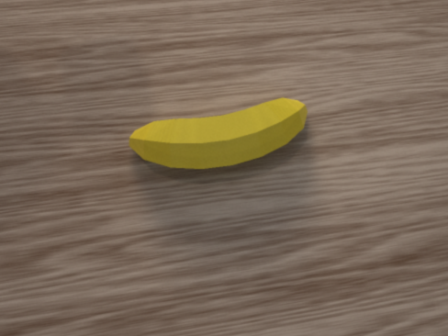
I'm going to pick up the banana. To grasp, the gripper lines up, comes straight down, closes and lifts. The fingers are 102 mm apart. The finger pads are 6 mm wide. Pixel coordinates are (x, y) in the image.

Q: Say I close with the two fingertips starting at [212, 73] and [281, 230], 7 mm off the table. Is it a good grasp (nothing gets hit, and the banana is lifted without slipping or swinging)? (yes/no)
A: yes
